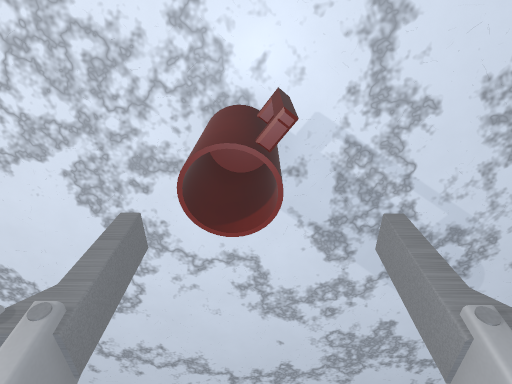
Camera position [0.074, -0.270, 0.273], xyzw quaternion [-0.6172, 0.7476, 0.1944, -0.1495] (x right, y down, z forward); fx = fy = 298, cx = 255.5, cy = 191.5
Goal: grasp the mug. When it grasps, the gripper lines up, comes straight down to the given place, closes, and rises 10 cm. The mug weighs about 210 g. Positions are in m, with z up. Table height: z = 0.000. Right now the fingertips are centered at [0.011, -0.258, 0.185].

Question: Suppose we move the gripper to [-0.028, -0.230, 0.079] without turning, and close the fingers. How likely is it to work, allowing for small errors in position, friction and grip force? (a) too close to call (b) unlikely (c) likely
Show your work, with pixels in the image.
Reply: Open fingertips: [177, 194] and [290, 194]
Their height above the table: 0.079 m
Way in: clear.
The fingers overlap it by 0.026 m from their tips.
Width at the pads: 0.066 m
Once gripped, the pads press on it about 20° from head-on.
Weight: about 210 g
Center of mass: [241, 153], 0.021 m horizontally from the middle of where it's gripped
The pads can hold that.
Answer: c
